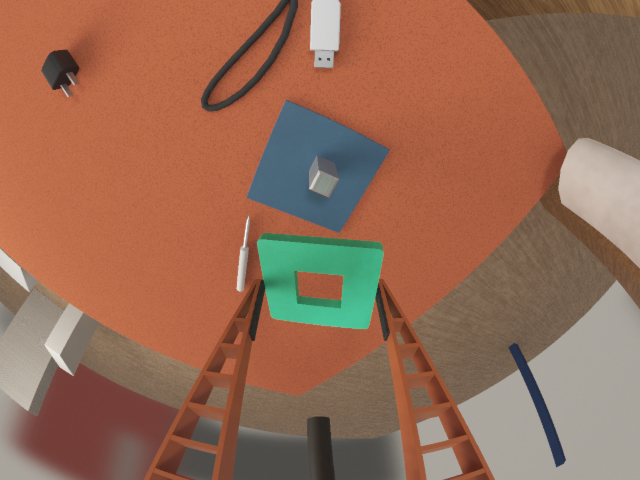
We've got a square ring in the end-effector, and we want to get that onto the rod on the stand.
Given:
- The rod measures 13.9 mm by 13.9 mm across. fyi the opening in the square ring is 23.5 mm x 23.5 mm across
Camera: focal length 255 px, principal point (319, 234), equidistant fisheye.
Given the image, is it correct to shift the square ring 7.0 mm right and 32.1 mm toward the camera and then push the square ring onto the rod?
Not yet. Swing the square ring's rear end 11 degrees right and 3 degrees away from the camera, pivoting on its leading end. Turn it 26 degrees clockwise, as seen from its rear end. Then make that move, and push it straight on.

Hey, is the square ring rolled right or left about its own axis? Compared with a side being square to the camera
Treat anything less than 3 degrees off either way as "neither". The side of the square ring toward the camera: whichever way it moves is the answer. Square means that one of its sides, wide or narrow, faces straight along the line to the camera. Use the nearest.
left
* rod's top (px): (324, 184)
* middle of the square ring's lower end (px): (320, 282)
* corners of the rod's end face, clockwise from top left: (319, 173), (336, 180), (328, 195), (311, 189)
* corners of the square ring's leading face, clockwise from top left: (260, 231), (383, 241), (368, 321), (274, 311)
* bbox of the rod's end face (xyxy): [311, 173, 336, 195]
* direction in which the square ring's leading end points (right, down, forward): [0.15, -0.54, 0.83]
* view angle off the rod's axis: 24 degrees
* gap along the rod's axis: 49.1 mm
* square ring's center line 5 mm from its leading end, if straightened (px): (320, 289)
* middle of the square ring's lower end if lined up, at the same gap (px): (330, 229)
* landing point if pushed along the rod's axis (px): (317, 230)
